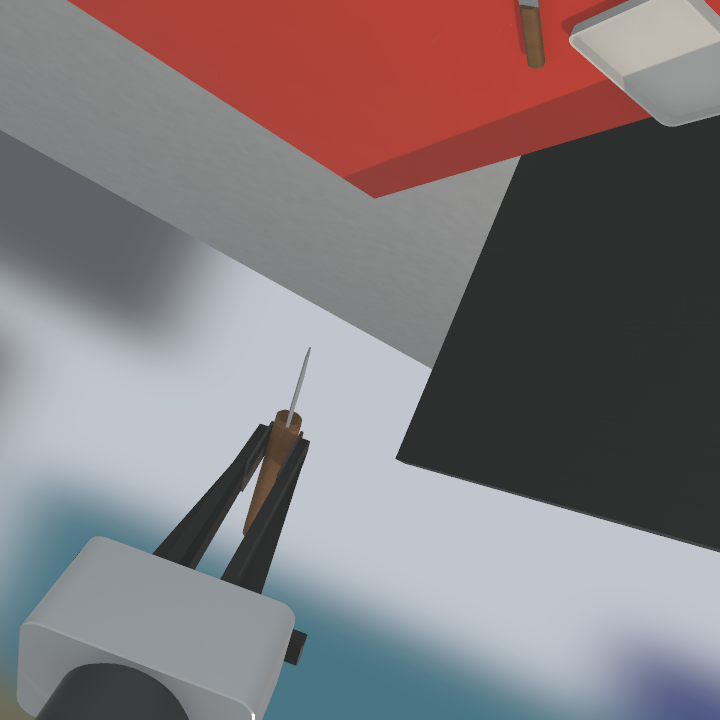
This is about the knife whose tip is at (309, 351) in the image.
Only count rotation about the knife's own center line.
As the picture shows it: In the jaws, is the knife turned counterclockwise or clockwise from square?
Counterclockwise

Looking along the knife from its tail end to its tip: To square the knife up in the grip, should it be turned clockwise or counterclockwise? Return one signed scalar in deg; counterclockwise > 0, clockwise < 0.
11
